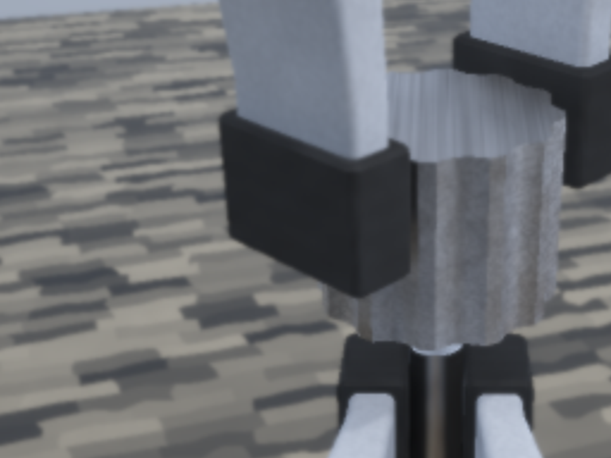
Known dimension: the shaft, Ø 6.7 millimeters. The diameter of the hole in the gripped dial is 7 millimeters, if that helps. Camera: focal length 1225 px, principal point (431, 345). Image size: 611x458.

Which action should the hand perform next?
It's lined up and straight, so guide it straight on.
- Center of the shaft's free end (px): (435, 341)
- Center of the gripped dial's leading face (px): (436, 288)
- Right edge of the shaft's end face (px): (463, 341)
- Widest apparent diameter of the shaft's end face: 54 px
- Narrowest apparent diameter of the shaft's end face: 28 px
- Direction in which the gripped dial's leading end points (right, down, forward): [0.00, 0.85, 0.52]
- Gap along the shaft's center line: 7.4 mm
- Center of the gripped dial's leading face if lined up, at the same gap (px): (436, 288)
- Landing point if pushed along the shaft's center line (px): (436, 341)
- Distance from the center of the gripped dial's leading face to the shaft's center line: 0.1 mm
